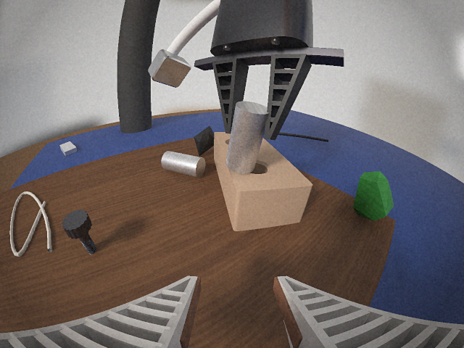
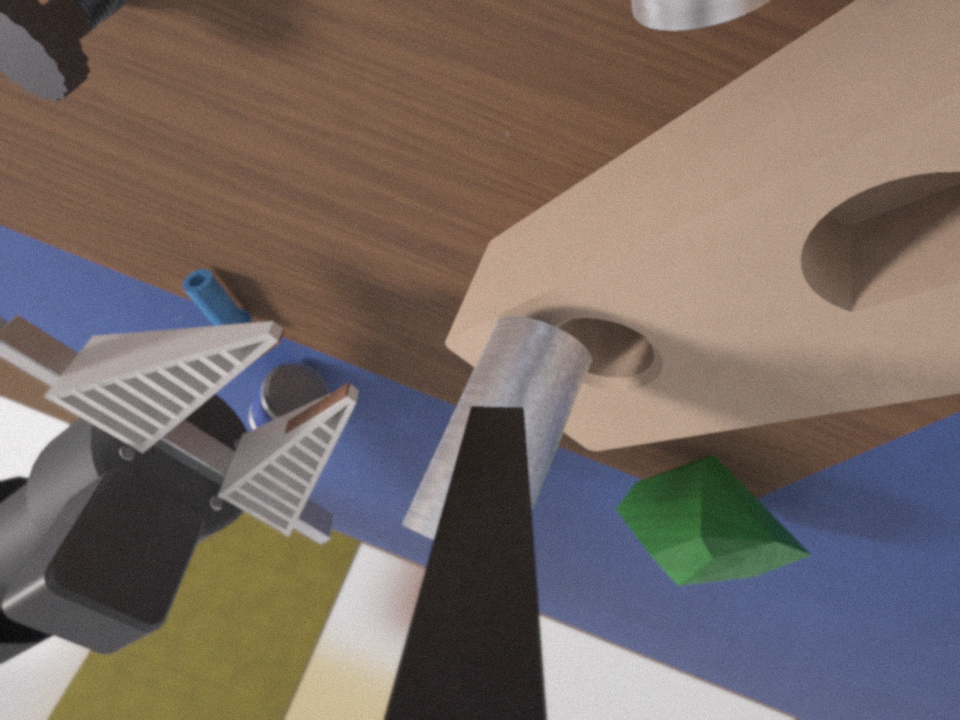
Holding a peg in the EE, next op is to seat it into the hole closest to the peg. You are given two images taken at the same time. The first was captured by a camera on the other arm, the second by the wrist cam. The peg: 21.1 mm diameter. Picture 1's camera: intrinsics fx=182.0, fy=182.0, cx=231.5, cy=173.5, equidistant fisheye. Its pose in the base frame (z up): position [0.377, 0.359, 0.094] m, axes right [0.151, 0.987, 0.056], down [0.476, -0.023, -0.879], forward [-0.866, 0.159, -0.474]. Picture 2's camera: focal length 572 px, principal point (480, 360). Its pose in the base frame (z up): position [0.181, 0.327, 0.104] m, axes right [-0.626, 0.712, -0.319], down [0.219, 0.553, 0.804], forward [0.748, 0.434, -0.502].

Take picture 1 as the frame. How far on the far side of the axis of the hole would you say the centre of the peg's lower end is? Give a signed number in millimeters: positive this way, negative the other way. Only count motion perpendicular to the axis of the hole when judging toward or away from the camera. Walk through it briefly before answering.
Picture 1: tip at (240, 164), hole at (254, 166)
Picture 2: tip at (542, 343), hole at (600, 356)
Let g be the gap along the axis, d the offset away from picture 1's camera, and s the offset to the right in picture 1
s ≈ -10.6 mm
In picture 1 it looks 0.1 mm out along the axis: 0.91 g + 0.42 d + 0.02 s = 0.1
In picture 2 it looks -12.1 mm across the axis (right is positive): 0.86 d + 0.52 s = -12.1
Solving: g = 3.9 mm, d = -7.7 mm
Final answer: -7.7

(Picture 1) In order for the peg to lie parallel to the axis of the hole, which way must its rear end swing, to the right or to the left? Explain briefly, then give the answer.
Tip at (240, 164)
30 mm back along its center line: (248, 127)
If it were straight, that would be at (243, 123)
The difference has a component of 5.6 px to the right
At about 1.54 px/mm, that's 5.6 / 1.54 = 3.6 mm
Its rear end leans asin(3.6 / 30) = 7° that way, so its tip points to the left
Final answer: Left

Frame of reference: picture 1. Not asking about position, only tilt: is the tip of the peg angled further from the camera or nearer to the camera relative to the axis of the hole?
Further

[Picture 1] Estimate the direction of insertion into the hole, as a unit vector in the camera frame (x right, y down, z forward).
[-0.06, 0.88, 0.47]

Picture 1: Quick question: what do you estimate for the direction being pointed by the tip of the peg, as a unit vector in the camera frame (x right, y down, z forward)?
[-0.15, 0.75, 0.64]

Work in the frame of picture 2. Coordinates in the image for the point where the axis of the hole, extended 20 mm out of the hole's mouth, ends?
(579, 438)

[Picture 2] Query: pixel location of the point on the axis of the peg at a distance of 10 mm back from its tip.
(524, 386)

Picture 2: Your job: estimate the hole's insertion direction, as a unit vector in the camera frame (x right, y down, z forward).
[0.32, -0.80, 0.50]

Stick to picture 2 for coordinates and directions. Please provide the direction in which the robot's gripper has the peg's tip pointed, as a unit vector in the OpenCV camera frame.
[0.40, -0.87, 0.30]

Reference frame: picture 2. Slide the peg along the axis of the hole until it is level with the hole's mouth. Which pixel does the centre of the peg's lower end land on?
(547, 328)

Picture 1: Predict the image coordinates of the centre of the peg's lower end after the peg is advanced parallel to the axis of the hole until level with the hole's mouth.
(239, 169)
